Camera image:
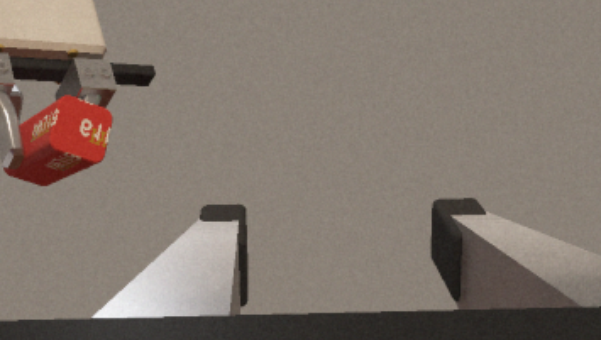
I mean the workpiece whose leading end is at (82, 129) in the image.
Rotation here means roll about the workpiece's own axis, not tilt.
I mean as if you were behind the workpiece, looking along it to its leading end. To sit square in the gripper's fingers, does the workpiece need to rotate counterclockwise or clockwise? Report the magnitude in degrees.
clockwise, 17.8 deg
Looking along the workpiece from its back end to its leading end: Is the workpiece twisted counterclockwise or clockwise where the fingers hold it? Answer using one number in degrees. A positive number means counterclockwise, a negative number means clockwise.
17.8
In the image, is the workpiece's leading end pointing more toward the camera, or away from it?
toward
